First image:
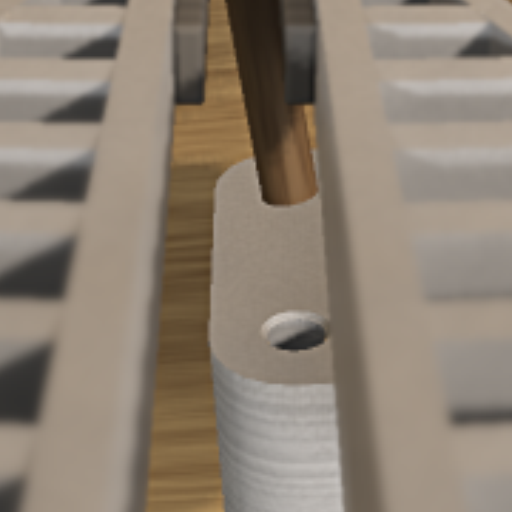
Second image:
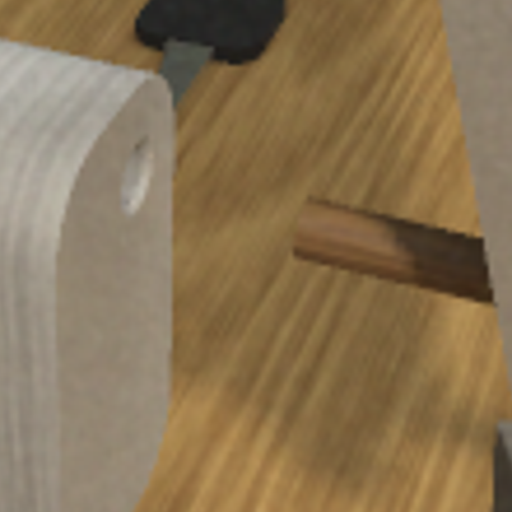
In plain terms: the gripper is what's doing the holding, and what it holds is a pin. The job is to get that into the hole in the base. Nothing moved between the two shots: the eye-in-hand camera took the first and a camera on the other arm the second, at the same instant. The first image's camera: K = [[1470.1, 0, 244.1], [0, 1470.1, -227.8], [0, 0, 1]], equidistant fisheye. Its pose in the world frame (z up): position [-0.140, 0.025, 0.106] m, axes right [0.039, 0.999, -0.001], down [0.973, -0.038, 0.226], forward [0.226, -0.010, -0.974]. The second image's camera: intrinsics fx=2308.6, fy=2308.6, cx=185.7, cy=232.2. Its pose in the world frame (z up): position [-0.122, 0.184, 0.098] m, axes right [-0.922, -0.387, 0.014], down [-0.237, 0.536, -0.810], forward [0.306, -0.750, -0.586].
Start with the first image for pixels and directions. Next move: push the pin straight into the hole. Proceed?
No. Swing the pin's back end 7° right and 5° closer to the camera, pivoting on its tip. Move the pin 1 mm closer to the camera. Then push it straight in.
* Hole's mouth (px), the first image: (296, 330)
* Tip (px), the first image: (290, 193)
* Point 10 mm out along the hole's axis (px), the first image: (292, 249)
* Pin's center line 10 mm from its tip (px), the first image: (273, 101)
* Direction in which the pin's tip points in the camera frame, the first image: [0.17, 0.98, 0.14]
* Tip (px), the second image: (301, 227)
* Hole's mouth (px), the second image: (137, 177)
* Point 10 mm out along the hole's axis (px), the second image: (240, 201)
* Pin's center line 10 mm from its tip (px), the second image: (411, 253)
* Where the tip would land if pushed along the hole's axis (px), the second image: (136, 187)
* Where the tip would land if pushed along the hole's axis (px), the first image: (296, 324)
